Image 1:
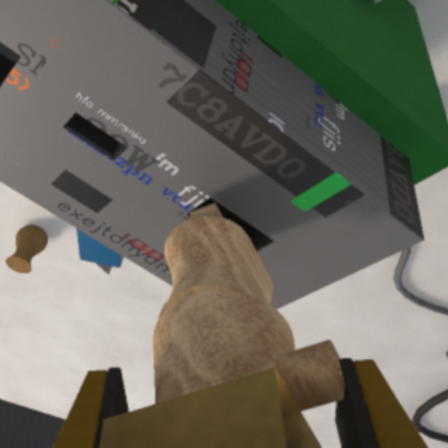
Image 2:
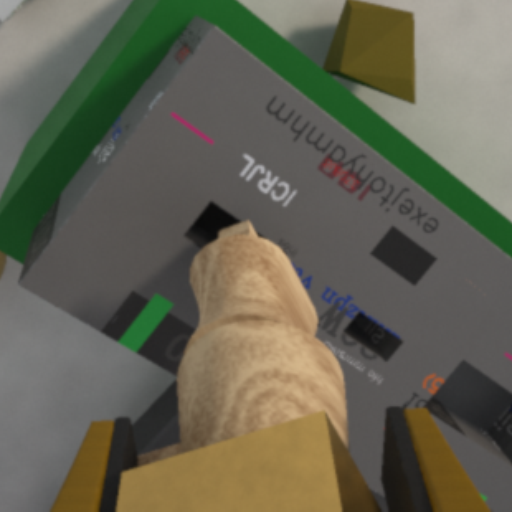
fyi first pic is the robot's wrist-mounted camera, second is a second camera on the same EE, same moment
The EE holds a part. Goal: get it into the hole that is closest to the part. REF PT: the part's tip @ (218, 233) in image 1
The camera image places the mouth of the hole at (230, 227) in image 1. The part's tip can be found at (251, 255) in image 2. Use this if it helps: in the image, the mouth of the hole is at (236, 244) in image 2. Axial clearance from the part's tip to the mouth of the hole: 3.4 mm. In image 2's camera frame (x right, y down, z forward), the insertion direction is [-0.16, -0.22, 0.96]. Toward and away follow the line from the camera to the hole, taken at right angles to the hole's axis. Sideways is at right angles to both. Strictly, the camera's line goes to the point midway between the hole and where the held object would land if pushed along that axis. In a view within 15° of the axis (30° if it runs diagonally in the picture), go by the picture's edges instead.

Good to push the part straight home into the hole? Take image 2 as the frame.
No. Tilt the part's tail end 14 deg right and 8 deg toward the camera, pivoting on its tip. Twist it 26 deg counterclockwise, as seen from its tail end. Move the part 2.1 mm left and 2.3 mm toward the camera. Then guide it straight in.

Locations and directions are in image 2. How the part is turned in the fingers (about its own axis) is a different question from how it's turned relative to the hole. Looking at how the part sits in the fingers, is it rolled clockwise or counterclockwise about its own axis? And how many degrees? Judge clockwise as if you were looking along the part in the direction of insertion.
21 deg counterclockwise

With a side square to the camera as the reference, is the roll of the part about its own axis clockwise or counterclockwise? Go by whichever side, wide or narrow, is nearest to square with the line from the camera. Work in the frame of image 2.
Counterclockwise
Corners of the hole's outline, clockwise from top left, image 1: (187, 214), (210, 198), (273, 241), (249, 255)
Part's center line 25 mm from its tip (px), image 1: (222, 309)
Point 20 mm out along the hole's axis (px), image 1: (219, 295)
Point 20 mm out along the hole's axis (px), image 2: (256, 289)
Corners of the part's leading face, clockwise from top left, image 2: (220, 230), (248, 219), (281, 280), (254, 290)
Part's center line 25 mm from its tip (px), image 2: (257, 344)
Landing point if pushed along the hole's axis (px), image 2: (248, 249)
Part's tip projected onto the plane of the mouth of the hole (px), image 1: (220, 223)
